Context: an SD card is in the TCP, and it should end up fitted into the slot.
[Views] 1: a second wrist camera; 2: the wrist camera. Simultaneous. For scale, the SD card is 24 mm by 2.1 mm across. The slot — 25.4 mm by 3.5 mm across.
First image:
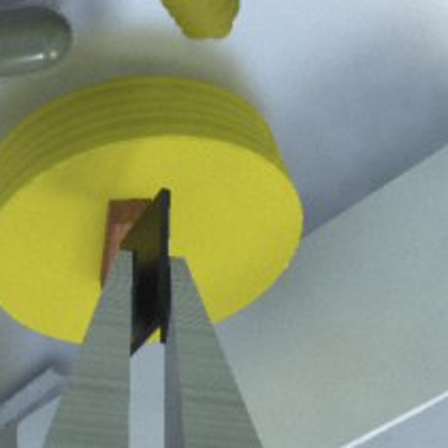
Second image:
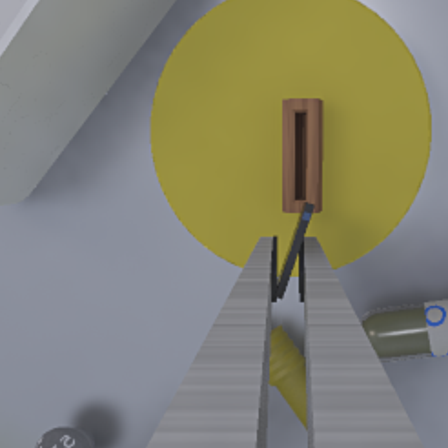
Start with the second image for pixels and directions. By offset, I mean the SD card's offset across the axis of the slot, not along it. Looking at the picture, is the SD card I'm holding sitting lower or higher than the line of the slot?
lower
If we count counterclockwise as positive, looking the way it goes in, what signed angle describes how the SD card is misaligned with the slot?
-18°
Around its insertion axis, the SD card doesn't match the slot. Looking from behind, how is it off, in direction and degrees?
Clockwise by 18°
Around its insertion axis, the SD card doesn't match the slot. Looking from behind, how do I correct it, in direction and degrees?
Counter-clockwise by 18°
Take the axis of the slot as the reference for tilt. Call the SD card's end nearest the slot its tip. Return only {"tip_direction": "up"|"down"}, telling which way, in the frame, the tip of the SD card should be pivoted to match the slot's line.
{"tip_direction": "up"}
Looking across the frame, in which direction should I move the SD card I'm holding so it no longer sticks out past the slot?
To the right.
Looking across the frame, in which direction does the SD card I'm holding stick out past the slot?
To the left.
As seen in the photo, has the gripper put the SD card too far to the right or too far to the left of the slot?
It has put it too far to the left.
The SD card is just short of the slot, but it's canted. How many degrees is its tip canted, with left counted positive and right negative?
+12°
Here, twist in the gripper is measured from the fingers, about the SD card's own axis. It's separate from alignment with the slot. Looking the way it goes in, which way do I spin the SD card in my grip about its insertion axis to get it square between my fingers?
Counterclockwise
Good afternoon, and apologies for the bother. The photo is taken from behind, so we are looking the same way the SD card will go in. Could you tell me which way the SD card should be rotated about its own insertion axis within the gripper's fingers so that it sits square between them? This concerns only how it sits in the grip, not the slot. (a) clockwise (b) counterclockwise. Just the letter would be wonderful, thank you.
b
